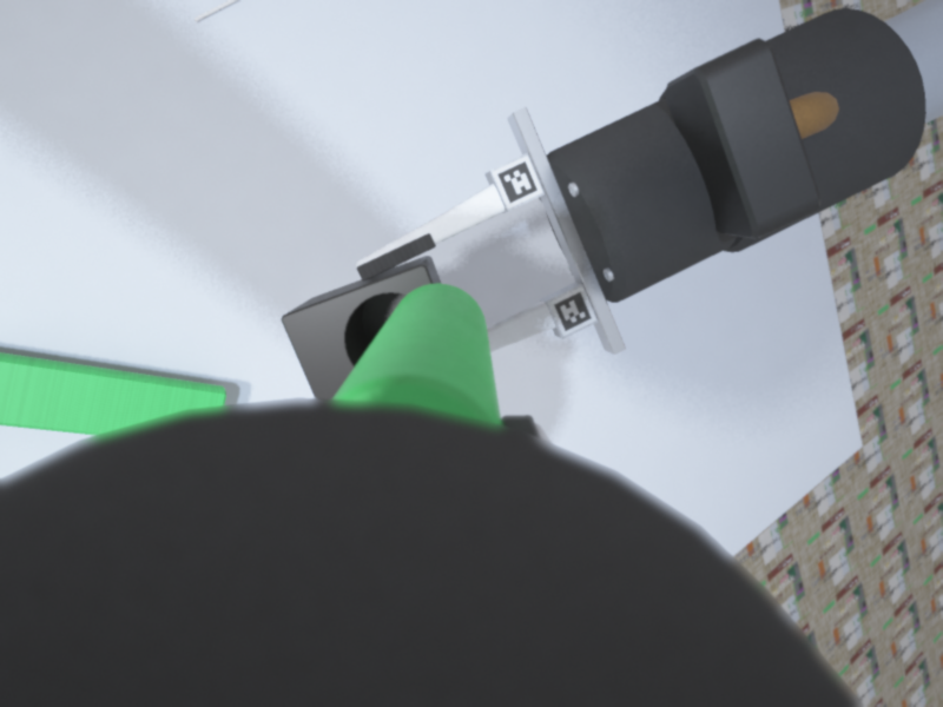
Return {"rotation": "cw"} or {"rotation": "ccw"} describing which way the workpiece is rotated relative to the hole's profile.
{"rotation": "cw"}
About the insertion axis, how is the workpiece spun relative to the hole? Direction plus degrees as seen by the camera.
CW 2°
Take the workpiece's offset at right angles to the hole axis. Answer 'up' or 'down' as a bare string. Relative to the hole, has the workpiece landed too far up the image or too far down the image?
up
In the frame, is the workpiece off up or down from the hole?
up
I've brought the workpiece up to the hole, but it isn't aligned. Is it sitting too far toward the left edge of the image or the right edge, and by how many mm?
The right edge, 16 mm
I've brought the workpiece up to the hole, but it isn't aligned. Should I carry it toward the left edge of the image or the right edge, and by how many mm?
The left edge, 16 mm
